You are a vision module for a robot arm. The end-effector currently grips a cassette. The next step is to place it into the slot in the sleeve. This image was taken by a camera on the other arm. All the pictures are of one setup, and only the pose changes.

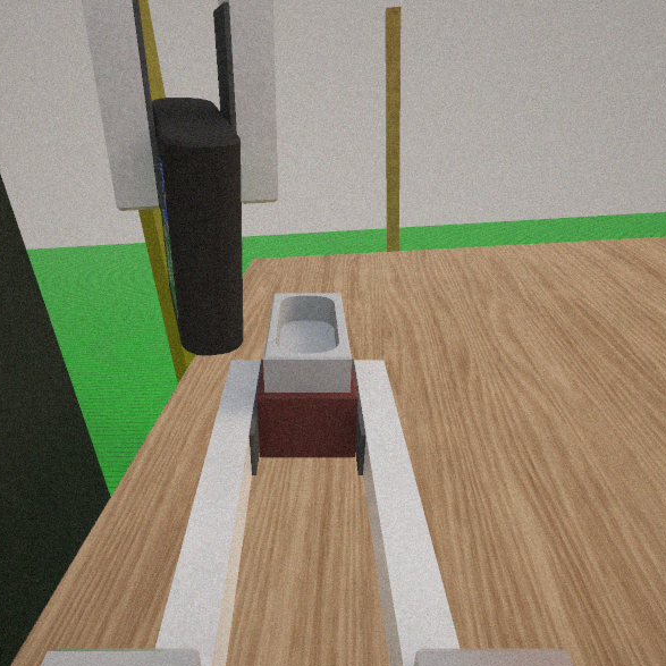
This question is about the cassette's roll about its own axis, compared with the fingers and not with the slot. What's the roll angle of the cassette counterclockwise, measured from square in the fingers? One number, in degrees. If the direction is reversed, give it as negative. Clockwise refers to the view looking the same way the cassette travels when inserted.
0

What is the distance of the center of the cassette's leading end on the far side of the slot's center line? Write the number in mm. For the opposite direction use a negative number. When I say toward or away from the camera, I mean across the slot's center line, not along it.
-1

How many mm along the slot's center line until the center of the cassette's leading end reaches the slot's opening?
3 mm

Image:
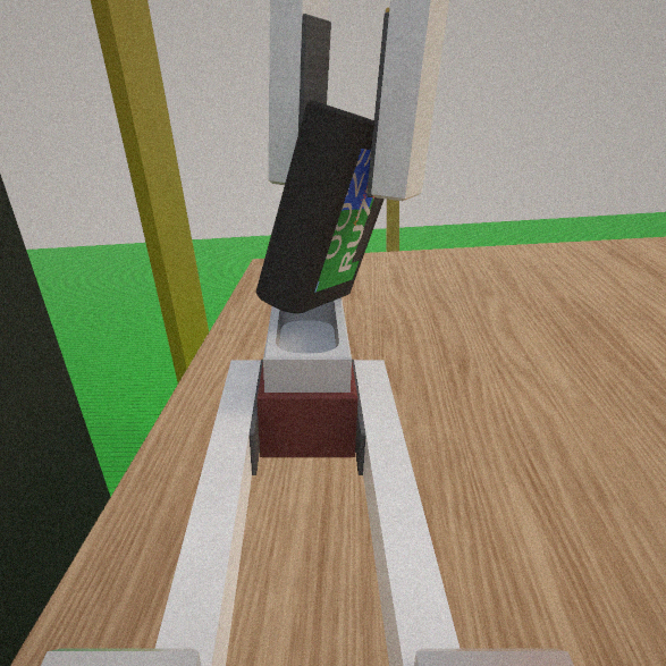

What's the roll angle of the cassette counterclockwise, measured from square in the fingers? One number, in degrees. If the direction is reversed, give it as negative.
+1

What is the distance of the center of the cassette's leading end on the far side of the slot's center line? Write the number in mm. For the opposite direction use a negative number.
+9

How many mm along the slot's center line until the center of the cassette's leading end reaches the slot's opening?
3 mm

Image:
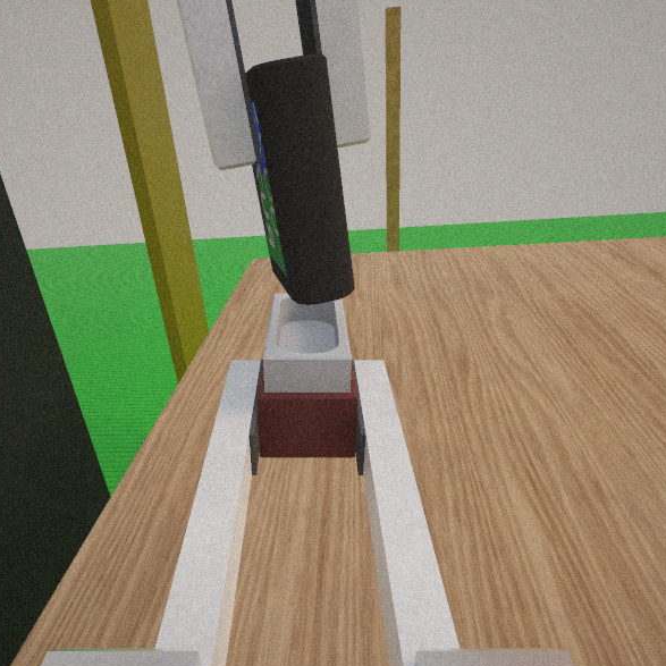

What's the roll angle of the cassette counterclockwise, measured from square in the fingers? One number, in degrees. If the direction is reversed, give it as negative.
0

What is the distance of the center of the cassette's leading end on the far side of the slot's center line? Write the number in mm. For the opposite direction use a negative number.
-3

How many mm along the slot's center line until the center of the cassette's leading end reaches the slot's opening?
11 mm

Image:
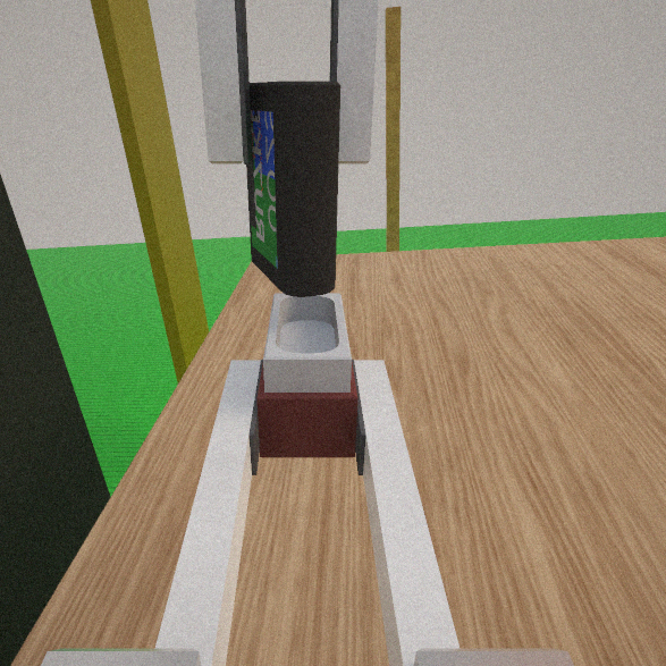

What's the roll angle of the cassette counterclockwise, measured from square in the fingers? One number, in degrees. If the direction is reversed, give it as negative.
+20

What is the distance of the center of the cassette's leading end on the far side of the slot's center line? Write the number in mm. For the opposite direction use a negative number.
+10

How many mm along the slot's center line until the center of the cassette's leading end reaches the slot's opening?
8 mm

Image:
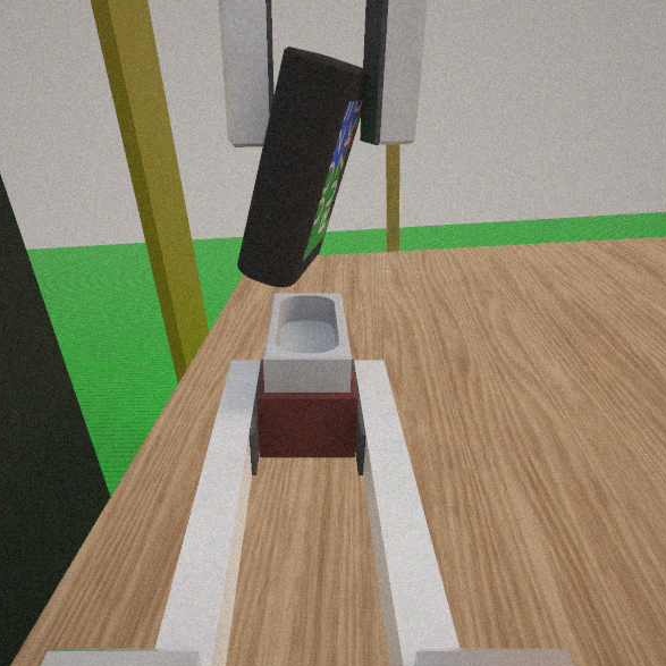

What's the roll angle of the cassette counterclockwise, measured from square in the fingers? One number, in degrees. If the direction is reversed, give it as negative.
-26

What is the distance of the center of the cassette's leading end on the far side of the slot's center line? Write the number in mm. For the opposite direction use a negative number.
+5

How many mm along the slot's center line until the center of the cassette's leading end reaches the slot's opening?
13 mm
